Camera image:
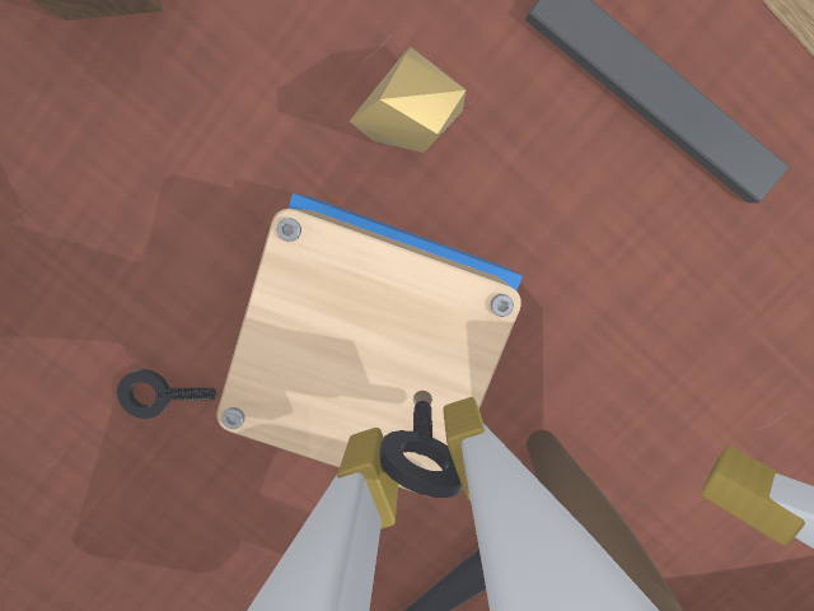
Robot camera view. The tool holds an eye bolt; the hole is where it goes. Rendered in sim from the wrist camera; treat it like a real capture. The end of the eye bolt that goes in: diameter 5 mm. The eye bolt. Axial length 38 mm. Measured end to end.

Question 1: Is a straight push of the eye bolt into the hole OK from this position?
Yes. It's lined up and straight, so guide it straight in.
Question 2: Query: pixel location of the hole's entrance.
(422, 399)
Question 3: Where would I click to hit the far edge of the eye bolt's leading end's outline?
(422, 416)
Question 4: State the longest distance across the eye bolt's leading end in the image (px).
17 px
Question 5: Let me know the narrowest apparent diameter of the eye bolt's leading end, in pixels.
16 px
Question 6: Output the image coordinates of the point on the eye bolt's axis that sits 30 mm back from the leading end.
(422, 466)
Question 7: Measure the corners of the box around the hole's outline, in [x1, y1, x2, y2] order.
[412, 390, 432, 408]
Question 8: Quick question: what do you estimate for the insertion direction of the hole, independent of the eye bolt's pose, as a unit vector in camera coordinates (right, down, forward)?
[0.01, -0.19, 0.98]
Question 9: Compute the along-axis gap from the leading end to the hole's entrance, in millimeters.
6 mm
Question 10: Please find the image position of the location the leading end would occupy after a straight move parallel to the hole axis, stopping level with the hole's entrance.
(422, 399)
